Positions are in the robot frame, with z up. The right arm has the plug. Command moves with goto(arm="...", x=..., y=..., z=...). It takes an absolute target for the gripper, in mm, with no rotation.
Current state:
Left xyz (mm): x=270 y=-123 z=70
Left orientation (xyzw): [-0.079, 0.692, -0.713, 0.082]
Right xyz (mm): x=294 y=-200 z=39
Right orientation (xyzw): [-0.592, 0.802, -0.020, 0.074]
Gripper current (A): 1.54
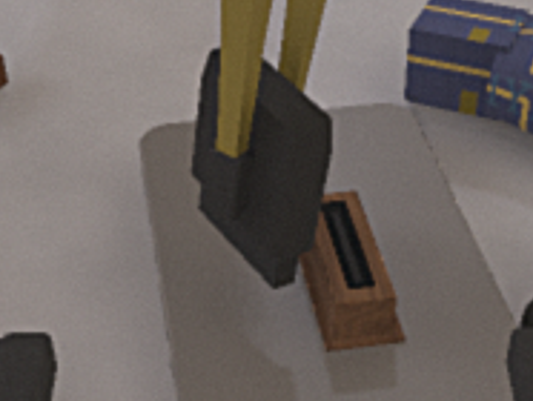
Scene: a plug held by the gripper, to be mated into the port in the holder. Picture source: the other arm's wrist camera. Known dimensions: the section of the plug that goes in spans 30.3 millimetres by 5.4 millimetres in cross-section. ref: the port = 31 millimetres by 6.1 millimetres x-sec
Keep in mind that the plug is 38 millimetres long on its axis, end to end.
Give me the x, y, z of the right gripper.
x=294 y=-200 z=39

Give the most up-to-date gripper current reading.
1.54 A

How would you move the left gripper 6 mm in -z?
goto(arm="left", x=270, y=-123, z=64)

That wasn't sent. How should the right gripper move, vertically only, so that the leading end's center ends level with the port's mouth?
goto(arm="right", x=294, y=-200, z=37)
